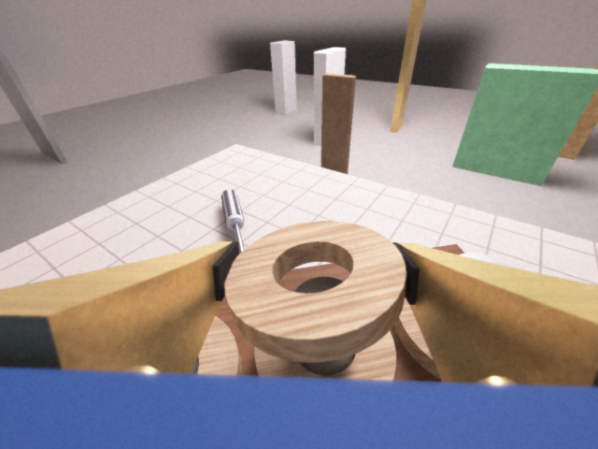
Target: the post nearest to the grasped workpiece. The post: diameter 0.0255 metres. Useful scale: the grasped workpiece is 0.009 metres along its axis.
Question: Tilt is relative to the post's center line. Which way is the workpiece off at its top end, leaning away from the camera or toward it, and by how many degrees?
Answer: Away from the camera, 7.5°
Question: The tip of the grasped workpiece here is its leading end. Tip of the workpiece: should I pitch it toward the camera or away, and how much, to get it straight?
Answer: Away, 7.5°
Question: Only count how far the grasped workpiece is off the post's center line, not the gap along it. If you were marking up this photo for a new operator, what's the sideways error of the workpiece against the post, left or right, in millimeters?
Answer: Left, 4 mm
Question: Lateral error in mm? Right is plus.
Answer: -4 mm
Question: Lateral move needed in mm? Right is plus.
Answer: 4 mm
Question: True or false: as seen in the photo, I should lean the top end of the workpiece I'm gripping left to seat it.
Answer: False
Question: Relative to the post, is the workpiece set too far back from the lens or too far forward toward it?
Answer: Too far back from the lens, 1 mm.
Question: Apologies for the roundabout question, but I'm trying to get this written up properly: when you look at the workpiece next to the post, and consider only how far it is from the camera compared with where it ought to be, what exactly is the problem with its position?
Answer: It's too far from the camera
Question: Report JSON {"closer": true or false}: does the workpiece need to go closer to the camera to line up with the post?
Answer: {"closer": true}
